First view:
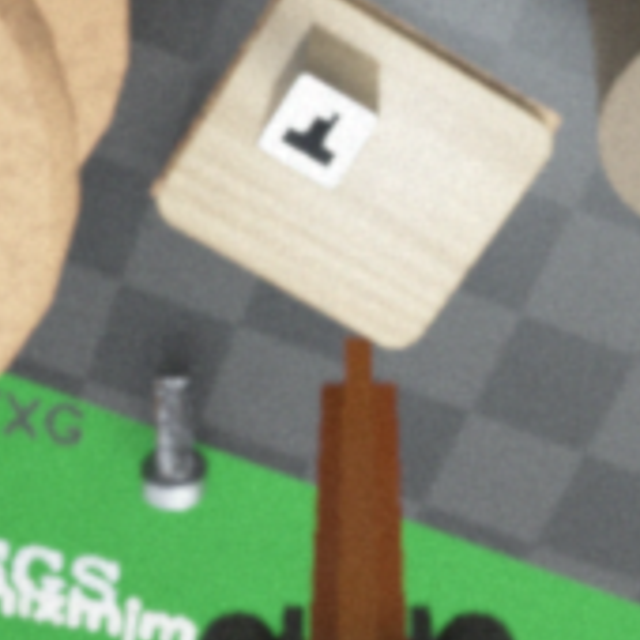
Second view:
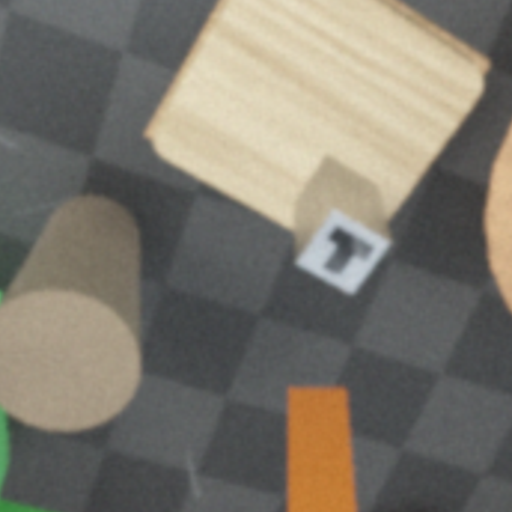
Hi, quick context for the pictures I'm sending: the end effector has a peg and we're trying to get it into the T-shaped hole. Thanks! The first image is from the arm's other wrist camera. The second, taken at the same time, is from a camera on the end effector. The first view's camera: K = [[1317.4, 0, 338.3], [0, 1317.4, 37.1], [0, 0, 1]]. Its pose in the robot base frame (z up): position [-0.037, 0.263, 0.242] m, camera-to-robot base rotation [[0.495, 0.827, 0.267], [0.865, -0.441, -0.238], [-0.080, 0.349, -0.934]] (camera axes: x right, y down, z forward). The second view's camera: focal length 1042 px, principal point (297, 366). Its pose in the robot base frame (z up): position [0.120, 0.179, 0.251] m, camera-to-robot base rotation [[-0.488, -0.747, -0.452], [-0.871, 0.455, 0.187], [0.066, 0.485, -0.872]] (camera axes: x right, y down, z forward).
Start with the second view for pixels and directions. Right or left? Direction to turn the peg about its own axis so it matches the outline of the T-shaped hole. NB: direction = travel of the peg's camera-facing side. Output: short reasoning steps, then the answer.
Across its tip, its midline runs from (288, 411) to (344, 411)
Matched to the T-shaped hole, that would run from (293, 399) to (340, 423)
So it's rolled about 32° left
Answer: right
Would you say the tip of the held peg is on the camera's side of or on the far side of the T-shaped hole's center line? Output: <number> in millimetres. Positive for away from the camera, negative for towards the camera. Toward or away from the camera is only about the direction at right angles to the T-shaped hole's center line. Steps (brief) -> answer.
The second view: tip at (316, 411), T-shaped hole at (343, 254)
The first view: tip at (358, 370), T-shaped hole at (317, 132)
Let g be the gap along the axis, d the offset away from the second view's camera, and s the offset to the right in the second view
s ≈ -7.6 mm
In the second view it looks 24.1 mm out along the axis: 0.46 g + 0.89 d + 0.03 s = 24.1
In the first view it looks 27.0 mm out along the axis: 0.35 g - 0.91 d + 0.23 s = 27.0
Solving: g = 65.4 mm, d = -6.5 mm
Answer: -6.5
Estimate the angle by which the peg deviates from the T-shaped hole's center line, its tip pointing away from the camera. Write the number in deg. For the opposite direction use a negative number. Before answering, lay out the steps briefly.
If it were straight, the peg would be seen about 36° from end-on
It's seen about 33° from end-on
Its rear end leans 36 - 33 = 3° towards the camera, so its tip points away from the camera
Answer: 3
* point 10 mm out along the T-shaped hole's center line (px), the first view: (314, 154)
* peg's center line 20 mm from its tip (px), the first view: (358, 478)
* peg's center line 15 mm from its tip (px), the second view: (318, 467)
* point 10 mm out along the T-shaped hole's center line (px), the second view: (346, 276)
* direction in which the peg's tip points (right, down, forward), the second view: [0.00, -0.51, 0.86]
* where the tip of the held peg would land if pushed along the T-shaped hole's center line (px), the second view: (305, 231)
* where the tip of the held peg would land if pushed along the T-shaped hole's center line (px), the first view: (367, 163)
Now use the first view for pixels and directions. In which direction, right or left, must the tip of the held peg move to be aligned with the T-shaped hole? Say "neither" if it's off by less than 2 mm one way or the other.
left
